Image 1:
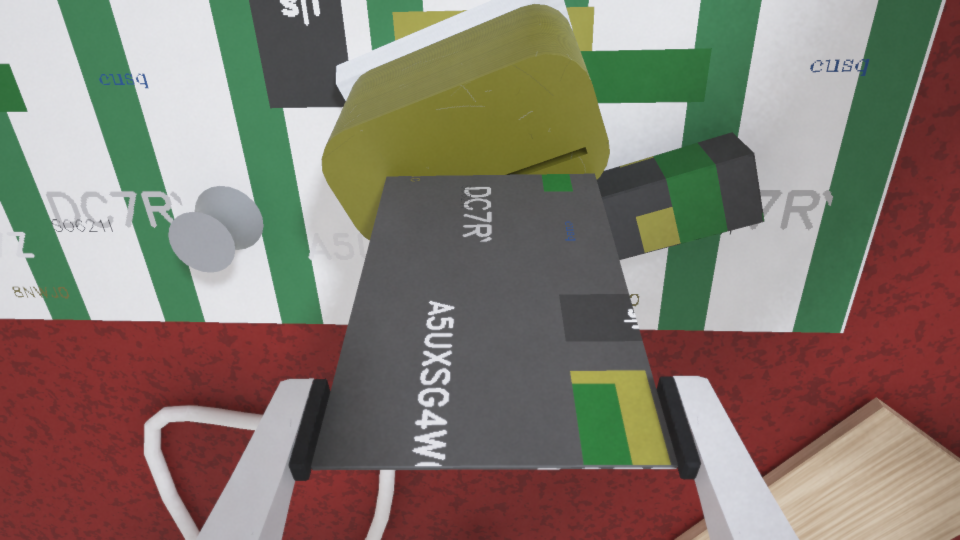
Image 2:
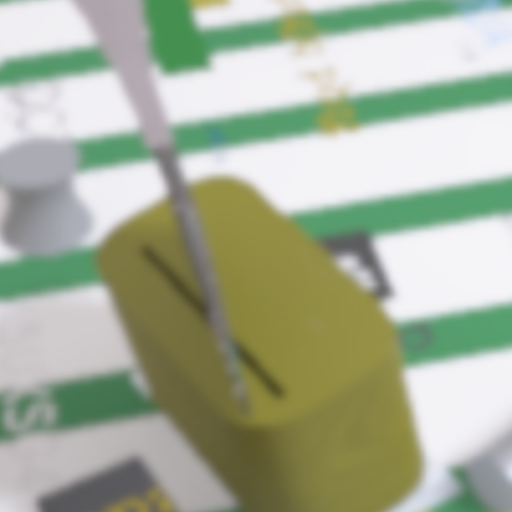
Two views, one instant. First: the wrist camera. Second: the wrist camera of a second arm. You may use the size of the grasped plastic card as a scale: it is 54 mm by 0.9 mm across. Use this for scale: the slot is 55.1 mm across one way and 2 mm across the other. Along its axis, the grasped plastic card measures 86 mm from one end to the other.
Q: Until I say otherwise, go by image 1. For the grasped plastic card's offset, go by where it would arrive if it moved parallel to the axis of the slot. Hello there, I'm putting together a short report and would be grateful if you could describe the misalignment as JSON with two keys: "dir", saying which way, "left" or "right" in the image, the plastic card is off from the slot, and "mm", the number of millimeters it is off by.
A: {"dir": "right", "mm": 1.4}
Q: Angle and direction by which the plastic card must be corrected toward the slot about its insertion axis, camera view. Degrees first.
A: 21° counterclockwise
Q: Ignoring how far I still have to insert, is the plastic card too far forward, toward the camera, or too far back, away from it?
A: It's too far forward.
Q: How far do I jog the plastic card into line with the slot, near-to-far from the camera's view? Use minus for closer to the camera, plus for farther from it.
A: +2.8 mm
